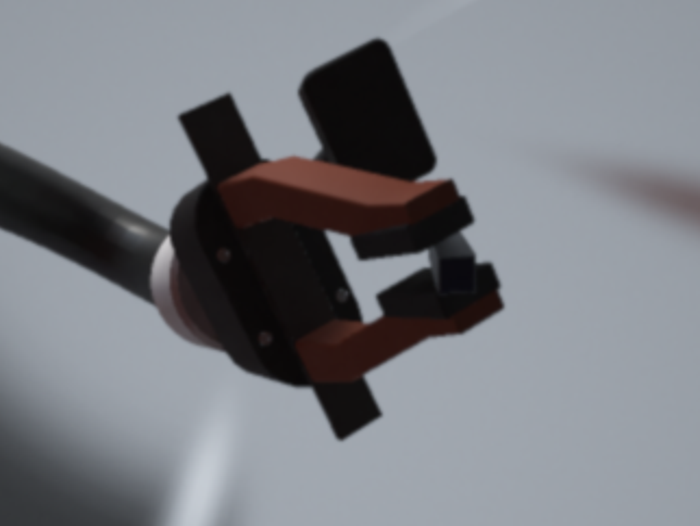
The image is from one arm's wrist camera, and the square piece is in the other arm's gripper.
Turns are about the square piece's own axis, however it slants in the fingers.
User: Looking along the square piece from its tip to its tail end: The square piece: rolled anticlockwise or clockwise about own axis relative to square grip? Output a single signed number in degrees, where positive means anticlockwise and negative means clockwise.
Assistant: -21
